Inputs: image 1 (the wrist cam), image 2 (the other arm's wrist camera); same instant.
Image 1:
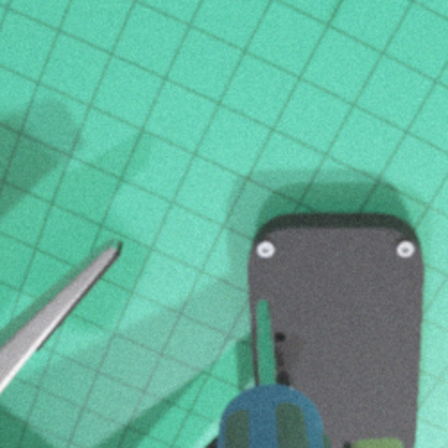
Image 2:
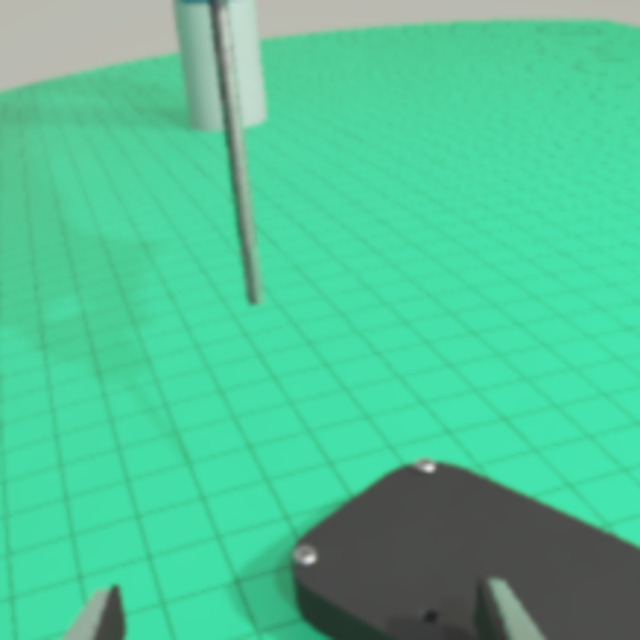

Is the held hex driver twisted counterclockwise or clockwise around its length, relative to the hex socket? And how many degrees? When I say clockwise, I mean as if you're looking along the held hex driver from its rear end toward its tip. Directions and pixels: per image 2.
Unclear from this view: somewhere between 26.0 deg clockwise and 16.0 deg counterclockwise. I'd look again from closer, or from another side.
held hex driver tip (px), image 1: [263, 305]
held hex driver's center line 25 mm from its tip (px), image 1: [266, 354]
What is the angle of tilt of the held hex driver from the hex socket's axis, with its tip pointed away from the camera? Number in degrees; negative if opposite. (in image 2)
-9.6
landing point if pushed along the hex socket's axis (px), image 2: [286, 530]
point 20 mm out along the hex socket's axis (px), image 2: [429, 524]
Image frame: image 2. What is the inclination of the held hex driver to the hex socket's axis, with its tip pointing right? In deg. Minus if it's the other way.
0.8
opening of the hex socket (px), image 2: [429, 615]
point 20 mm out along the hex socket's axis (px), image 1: [274, 376]
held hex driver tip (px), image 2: [255, 304]
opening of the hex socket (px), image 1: [279, 337]
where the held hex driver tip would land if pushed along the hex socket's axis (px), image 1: [279, 217]
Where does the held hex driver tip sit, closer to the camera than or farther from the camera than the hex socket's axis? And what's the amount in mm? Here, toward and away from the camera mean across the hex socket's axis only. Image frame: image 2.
26.3 mm farther
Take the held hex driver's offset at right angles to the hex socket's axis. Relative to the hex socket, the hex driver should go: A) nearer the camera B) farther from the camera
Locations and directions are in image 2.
A
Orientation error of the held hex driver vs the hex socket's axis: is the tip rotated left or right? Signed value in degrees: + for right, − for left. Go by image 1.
-4.9
